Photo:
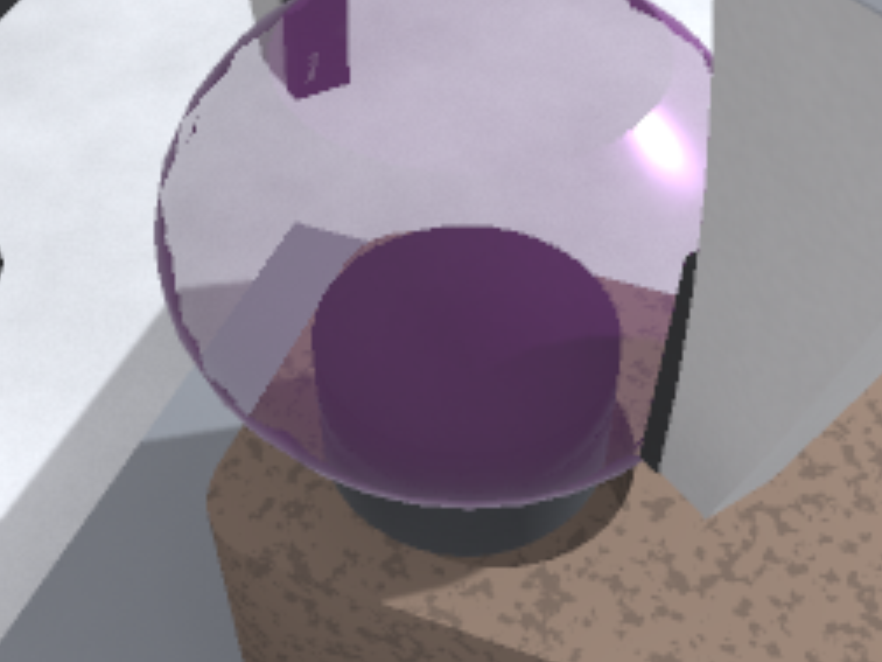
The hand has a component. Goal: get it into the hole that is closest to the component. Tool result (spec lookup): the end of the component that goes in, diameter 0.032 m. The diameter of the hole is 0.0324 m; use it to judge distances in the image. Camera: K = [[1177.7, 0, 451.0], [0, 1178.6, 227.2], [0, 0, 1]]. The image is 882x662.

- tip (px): (465, 439)
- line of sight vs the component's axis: 38°
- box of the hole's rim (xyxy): [356, 341, 634, 567]
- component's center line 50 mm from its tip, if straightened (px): (470, 76)
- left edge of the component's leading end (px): (332, 435)
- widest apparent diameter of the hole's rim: 279 px
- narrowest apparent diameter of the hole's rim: 225 px
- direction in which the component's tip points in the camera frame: [0.00, 0.74, 0.67]
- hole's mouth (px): (495, 444)

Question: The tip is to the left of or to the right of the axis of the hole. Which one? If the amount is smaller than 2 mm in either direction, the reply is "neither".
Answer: left

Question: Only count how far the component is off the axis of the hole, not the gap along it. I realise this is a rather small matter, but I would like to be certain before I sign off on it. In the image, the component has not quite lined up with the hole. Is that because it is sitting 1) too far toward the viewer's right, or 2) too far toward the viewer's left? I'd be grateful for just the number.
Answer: 2

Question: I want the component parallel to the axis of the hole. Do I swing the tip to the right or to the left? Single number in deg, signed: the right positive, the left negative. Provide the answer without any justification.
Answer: 0

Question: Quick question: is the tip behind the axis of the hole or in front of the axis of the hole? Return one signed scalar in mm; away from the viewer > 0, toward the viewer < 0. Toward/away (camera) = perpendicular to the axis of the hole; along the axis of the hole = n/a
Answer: -2

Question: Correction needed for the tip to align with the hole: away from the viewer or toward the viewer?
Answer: away
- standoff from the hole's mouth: 3 mm
